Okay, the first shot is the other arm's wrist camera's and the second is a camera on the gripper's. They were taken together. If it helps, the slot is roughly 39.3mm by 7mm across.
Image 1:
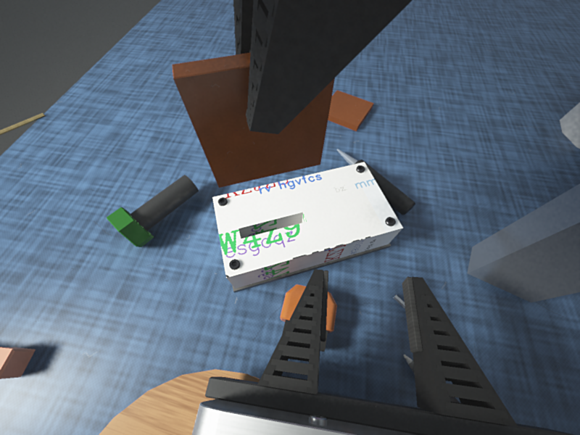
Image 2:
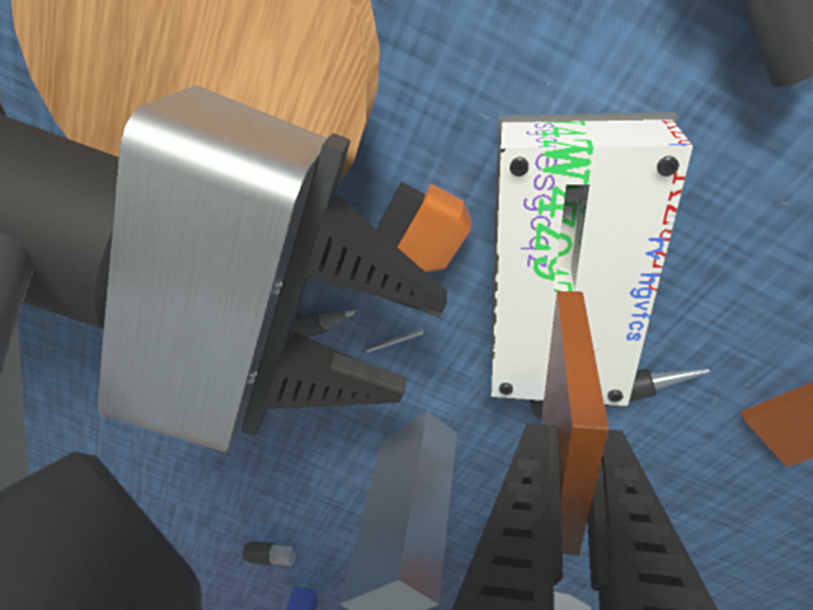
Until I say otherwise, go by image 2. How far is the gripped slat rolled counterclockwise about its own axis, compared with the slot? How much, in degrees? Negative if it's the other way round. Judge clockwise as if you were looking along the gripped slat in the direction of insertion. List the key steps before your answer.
Across its leading end, its midline runs from (548, 355) to (572, 356)
Matched to the slot, that would run from (548, 355) to (572, 356)
So it's rolled about 0°
=> 0
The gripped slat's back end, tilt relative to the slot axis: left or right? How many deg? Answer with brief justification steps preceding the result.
Leading end at (560, 355)
30 mm back along its center line: (572, 457)
If it were straight, that would be at (572, 457)
The difference has a component of 0.0 px right
At about 5.35 px/mm, that's 0.0 / 5.35 = 0.0 mm
Its back end leans asin(0.0 / 30) = 0° that way
=> 0°
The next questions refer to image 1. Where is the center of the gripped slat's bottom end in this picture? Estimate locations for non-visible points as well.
(269, 170)
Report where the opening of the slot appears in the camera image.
(272, 225)
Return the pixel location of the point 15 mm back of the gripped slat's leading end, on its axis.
(266, 139)
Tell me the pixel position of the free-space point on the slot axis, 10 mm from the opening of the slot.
(271, 216)
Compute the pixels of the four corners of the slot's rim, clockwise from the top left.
(238, 228), (303, 211), (306, 221), (240, 239)
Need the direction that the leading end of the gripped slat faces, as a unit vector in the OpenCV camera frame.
[0.00, 0.49, 0.87]
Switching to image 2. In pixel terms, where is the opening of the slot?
(570, 242)
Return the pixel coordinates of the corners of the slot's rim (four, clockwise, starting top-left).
(565, 184), (590, 184), (574, 292), (553, 292)
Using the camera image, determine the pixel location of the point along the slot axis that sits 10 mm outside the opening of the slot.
(573, 258)
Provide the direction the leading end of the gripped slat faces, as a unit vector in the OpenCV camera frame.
[0.16, -0.58, 0.80]
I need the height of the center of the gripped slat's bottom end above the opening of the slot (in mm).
55.8 mm
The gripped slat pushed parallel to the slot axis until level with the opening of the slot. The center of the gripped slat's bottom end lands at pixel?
(548, 242)
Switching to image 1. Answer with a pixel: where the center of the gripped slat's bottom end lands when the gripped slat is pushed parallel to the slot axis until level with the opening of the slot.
(276, 235)
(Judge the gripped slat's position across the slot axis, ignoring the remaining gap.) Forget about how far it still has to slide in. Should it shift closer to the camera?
No
